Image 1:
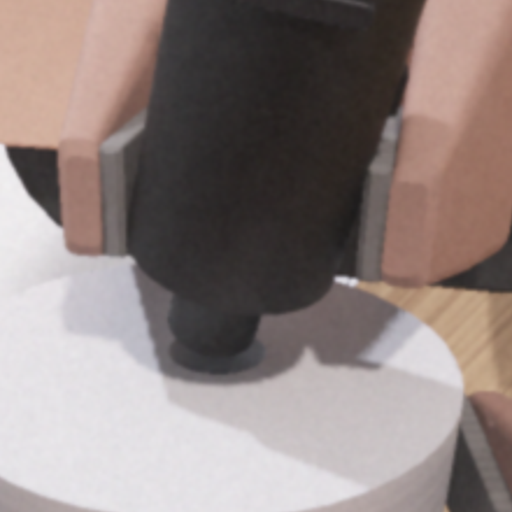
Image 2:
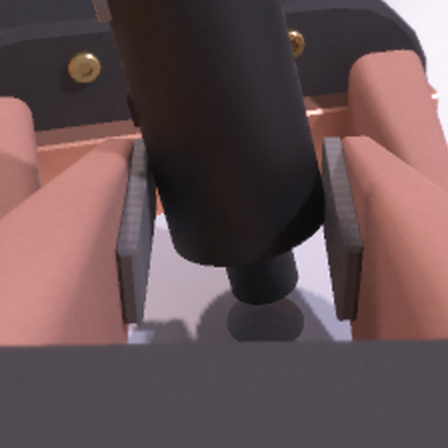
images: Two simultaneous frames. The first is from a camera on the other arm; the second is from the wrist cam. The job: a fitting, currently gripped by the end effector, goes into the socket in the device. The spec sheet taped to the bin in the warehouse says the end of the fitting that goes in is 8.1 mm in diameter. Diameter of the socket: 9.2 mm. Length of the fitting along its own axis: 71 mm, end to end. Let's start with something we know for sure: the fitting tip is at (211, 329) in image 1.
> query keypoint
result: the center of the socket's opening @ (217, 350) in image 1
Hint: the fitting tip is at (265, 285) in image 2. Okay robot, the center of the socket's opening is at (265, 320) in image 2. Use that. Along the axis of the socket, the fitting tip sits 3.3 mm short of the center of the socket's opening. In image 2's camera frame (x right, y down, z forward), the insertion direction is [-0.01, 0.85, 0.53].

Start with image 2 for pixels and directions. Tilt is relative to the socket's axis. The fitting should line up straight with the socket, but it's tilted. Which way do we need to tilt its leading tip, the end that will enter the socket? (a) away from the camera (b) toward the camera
a
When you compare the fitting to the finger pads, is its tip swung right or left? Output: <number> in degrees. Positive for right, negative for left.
+13
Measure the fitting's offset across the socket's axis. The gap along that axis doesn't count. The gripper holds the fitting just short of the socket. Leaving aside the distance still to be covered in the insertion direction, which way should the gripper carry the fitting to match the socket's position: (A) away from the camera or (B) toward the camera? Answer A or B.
B
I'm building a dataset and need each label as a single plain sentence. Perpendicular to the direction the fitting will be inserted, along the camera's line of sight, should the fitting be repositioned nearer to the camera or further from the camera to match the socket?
It should be repositioned nearer to the camera.
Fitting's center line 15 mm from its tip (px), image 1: (247, 184)
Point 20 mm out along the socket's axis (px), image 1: (221, 139)
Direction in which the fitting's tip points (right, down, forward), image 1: [-0.18, 0.74, 0.65]
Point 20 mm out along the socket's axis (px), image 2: (267, 179)
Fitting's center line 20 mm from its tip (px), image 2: (226, 132)
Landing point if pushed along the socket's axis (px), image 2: (265, 306)
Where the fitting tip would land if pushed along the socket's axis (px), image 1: (210, 362)
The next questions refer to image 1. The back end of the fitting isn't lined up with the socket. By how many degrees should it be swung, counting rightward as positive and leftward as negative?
-11°
